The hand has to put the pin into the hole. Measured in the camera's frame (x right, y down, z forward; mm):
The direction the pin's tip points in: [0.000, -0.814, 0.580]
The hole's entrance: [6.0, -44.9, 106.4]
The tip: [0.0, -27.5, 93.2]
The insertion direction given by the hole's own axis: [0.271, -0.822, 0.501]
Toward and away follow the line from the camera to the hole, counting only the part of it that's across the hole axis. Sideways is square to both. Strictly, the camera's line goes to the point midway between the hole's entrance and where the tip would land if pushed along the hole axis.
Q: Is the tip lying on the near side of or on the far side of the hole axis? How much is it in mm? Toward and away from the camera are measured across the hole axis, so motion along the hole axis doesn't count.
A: 2.2 mm to the near side
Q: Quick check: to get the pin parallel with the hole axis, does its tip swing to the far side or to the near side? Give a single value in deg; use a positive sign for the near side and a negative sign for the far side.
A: +9
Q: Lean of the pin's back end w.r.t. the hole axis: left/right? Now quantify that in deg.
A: 14° right
